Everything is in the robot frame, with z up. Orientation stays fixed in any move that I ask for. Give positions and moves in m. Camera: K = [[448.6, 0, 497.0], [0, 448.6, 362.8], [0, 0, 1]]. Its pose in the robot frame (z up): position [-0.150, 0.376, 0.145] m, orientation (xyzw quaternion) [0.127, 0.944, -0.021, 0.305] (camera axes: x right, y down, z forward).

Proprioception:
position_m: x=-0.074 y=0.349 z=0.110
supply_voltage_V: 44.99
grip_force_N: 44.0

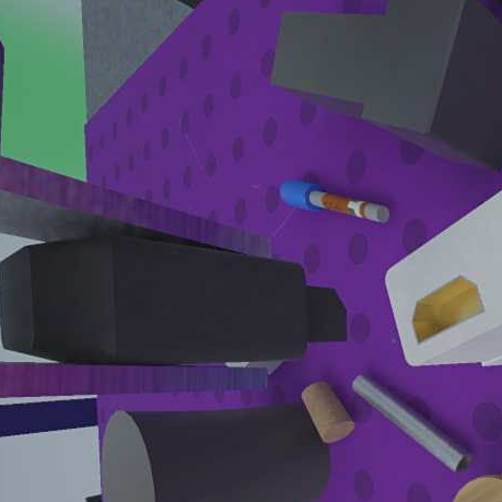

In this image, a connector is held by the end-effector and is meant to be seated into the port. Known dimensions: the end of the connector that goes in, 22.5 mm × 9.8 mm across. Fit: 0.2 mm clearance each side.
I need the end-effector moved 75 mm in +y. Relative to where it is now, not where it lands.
x=0.000 y=0.075 z=0.000
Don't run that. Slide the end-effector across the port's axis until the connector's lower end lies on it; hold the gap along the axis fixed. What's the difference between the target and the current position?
x=-0.003 y=-0.003 z=0.000
